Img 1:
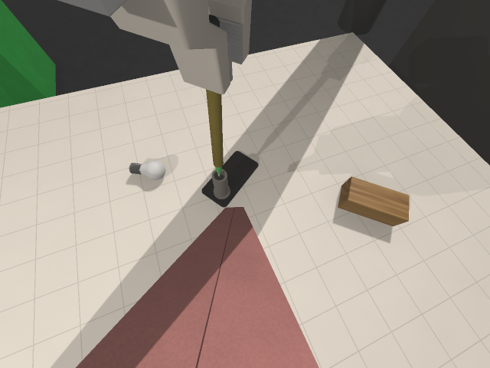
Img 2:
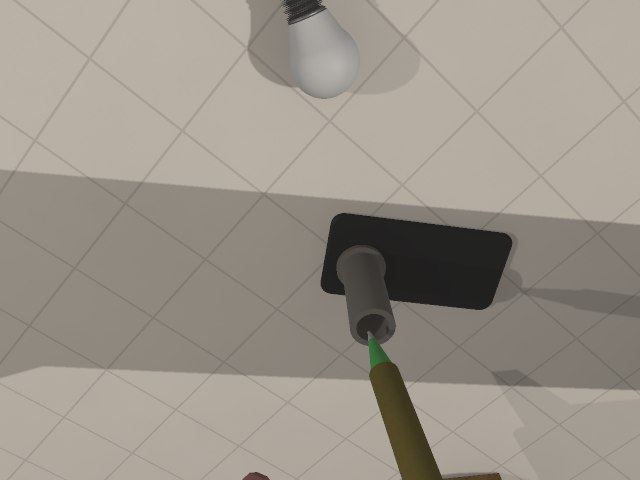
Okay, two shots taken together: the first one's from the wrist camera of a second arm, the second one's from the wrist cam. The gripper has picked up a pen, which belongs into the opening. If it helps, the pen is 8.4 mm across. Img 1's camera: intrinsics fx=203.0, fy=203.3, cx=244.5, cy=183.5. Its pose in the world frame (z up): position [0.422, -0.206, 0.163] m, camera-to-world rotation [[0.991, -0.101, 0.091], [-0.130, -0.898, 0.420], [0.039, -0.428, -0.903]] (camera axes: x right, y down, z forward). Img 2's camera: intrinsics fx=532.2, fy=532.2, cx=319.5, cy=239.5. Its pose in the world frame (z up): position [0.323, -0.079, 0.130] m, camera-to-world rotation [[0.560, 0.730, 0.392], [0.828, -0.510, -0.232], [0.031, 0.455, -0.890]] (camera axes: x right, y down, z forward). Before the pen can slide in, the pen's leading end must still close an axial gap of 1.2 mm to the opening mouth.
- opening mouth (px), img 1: (219, 175)
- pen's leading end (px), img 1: (219, 176)
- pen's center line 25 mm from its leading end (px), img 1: (218, 159)
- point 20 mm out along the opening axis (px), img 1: (217, 164)
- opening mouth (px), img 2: (372, 327)
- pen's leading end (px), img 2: (368, 331)
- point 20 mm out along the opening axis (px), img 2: (381, 371)
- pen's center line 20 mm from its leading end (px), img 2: (384, 375)
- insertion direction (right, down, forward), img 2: [-0.03, -0.45, 0.89]
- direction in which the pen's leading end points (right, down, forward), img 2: [-0.13, -0.44, 0.89]
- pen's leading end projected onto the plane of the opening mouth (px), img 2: (368, 329)
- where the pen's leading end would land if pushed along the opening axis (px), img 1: (219, 176)
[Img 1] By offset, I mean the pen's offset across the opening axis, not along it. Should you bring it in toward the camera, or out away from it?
Out away from it
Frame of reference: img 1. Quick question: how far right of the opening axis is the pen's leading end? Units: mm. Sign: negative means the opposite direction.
0
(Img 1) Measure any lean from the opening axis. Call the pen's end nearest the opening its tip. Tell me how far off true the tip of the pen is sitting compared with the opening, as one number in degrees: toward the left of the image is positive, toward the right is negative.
3°
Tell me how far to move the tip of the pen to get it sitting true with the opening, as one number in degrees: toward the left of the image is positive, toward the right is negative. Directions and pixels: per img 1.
-3°
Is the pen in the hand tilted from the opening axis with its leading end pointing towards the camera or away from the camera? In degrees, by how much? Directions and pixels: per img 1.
5° towards
